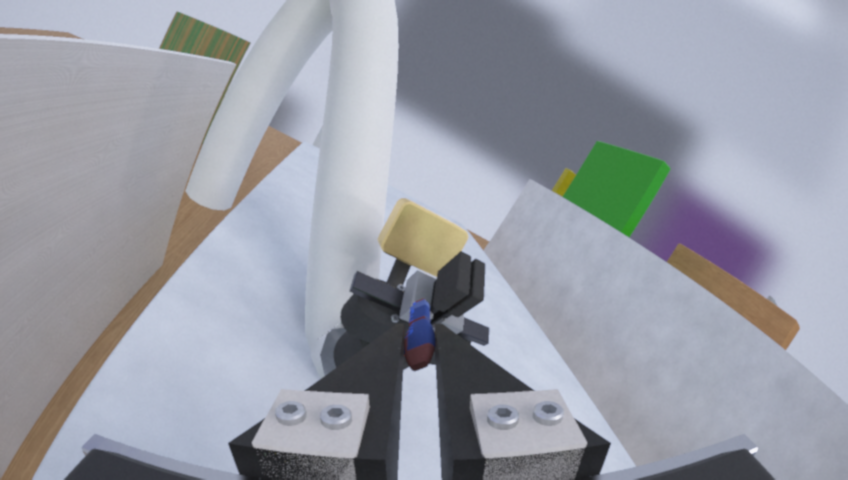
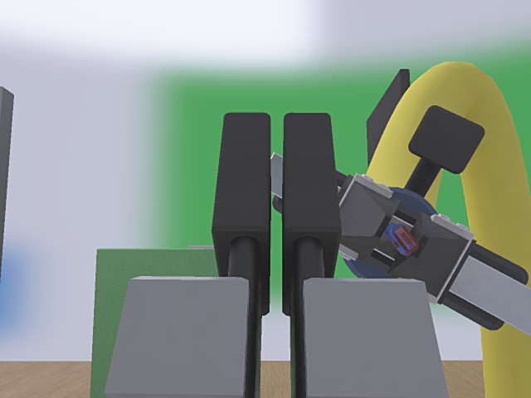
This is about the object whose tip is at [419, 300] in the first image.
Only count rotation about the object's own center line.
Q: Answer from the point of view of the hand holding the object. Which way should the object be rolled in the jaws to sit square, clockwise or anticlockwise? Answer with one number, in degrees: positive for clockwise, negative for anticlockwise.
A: 24
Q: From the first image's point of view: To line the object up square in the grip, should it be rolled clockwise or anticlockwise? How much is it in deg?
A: Clockwise, 24°
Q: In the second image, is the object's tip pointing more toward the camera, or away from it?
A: Toward
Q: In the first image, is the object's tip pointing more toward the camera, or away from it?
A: Away
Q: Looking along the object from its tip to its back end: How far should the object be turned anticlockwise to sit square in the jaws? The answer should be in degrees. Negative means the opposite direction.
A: 24
